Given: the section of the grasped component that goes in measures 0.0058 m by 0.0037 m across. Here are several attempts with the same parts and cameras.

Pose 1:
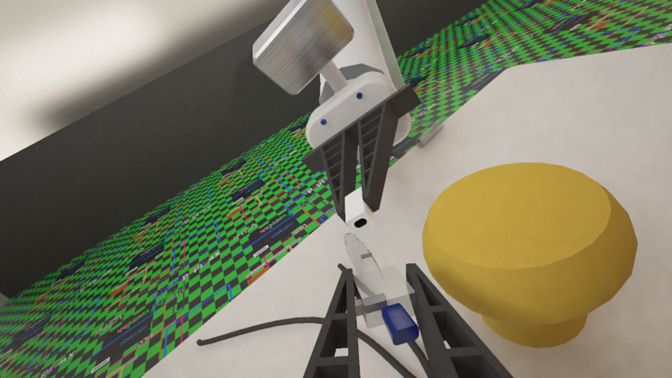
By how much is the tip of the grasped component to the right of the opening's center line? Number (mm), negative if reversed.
-6.1
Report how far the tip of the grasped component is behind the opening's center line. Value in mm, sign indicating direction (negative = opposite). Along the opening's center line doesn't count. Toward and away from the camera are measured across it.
+4.1
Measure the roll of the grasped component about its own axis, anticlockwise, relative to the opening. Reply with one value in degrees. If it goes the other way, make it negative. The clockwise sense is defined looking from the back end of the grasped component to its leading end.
-31.4
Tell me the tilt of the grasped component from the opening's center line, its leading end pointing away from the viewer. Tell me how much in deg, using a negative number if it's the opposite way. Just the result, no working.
+10.4
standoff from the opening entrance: 3.3 mm

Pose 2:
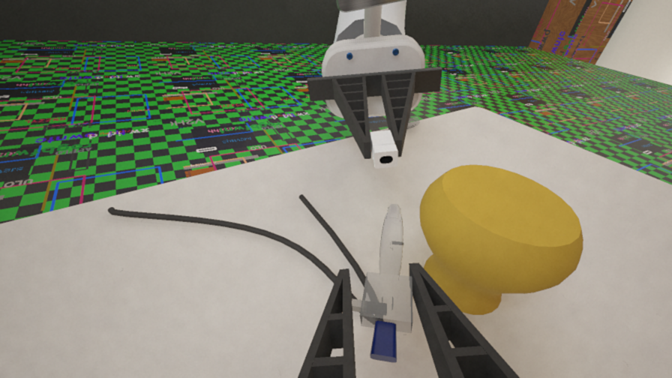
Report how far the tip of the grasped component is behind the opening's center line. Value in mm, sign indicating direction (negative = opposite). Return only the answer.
+8.7
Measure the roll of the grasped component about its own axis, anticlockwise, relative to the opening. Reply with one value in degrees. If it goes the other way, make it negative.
+0.4
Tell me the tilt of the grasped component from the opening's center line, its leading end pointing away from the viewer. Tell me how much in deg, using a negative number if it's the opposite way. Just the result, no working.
-5.9
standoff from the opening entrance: 24.4 mm
